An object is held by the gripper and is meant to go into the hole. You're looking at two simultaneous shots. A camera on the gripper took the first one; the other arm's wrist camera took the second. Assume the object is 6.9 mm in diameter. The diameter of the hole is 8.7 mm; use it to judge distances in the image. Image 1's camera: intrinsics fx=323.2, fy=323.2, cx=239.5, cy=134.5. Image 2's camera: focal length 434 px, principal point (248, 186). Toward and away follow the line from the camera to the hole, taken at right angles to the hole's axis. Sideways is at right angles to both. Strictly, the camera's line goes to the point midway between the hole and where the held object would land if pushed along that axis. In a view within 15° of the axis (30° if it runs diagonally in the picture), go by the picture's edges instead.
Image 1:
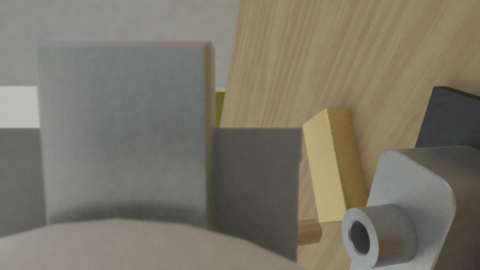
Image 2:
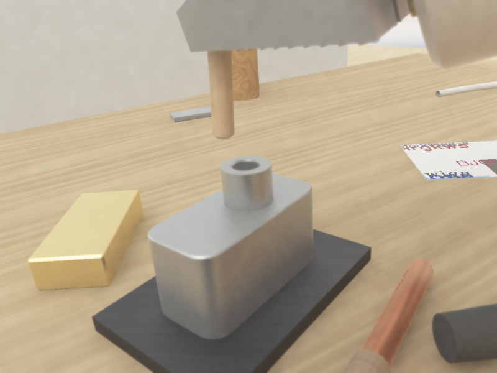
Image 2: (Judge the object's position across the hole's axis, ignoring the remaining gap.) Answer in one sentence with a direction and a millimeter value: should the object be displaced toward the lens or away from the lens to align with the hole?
It should be displaced 3.5 mm toward the lens.
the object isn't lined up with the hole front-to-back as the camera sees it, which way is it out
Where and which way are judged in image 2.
back, away from the camera
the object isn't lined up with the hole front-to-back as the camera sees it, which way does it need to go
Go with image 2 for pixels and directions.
forward, toward the camera
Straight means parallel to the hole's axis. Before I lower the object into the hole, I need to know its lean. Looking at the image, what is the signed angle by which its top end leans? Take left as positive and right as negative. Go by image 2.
-3°
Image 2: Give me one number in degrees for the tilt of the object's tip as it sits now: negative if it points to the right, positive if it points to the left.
+3°
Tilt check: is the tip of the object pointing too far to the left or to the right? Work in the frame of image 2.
left
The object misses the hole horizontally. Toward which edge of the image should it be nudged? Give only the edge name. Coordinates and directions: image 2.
right
